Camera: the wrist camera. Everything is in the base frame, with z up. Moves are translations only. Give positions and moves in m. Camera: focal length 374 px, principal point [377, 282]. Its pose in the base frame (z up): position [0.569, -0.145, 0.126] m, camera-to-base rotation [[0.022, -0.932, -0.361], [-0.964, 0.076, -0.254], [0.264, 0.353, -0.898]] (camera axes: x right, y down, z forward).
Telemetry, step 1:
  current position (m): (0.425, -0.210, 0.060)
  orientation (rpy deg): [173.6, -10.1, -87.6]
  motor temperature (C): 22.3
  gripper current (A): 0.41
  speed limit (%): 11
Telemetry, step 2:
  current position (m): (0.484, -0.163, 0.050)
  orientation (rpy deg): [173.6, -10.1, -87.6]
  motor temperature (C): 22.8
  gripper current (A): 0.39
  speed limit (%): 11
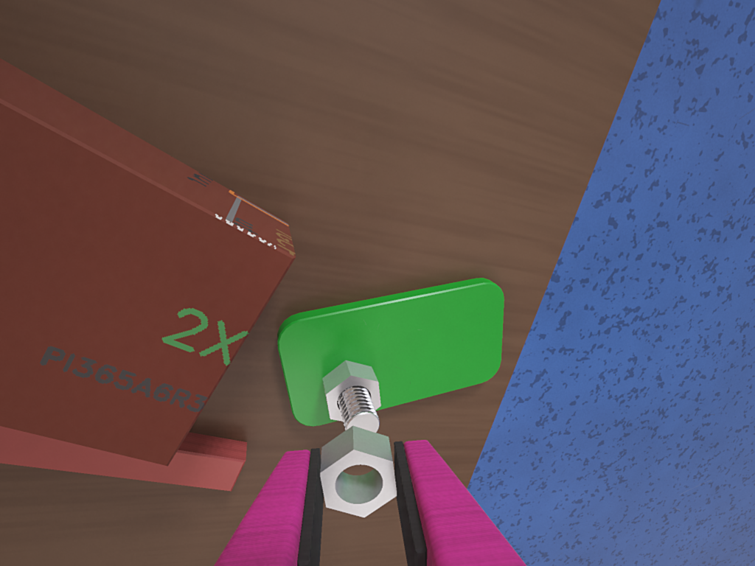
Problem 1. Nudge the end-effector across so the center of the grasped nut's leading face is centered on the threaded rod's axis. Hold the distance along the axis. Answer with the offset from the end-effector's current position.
(-0.003, -0.005, 0.000)

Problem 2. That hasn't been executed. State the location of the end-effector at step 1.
(0.425, -0.210, 0.060)
